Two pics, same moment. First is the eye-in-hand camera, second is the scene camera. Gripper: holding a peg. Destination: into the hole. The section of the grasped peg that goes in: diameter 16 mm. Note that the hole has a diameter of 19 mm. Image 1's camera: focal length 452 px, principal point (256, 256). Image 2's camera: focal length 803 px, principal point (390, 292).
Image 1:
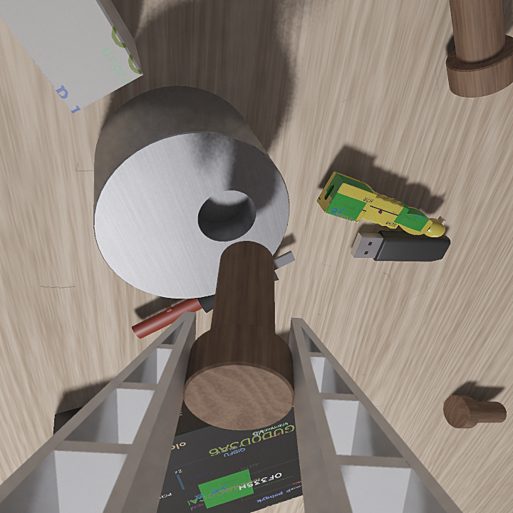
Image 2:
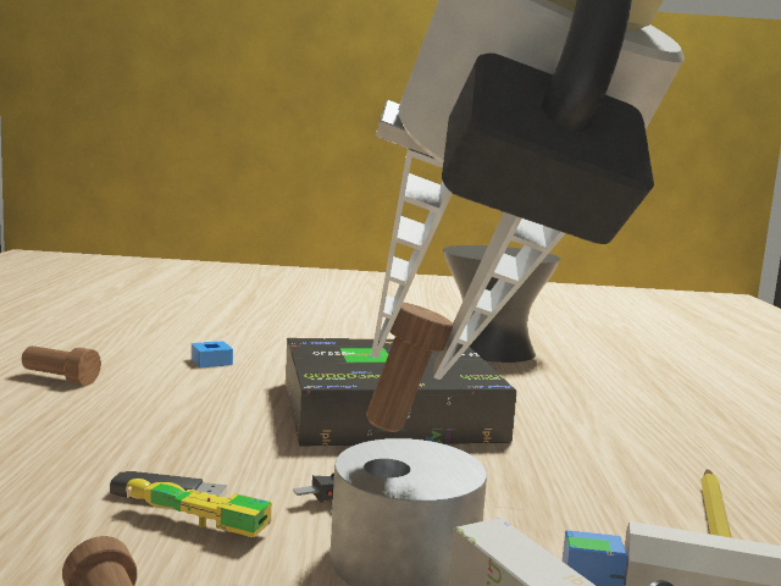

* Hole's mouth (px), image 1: (227, 217)
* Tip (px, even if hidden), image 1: (247, 259)
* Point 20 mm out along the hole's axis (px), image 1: (242, 254)
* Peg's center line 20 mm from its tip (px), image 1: (244, 306)
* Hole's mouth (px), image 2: (387, 467)
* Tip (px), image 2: (383, 424)
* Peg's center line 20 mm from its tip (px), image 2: (400, 379)
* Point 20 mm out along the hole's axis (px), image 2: (390, 420)
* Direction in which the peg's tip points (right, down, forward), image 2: [-0.34, 0.92, 0.16]
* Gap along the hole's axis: 16.4 mm
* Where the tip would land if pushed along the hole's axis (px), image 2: (380, 462)
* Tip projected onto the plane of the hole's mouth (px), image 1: (234, 229)
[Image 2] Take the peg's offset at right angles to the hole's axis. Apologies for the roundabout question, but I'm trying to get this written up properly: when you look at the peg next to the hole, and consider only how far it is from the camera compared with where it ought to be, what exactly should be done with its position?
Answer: Move it closer to the camera
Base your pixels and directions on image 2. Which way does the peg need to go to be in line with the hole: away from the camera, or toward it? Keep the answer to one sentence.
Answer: It needs to go toward the camera.
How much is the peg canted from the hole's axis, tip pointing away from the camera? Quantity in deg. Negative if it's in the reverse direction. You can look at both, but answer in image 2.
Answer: -1
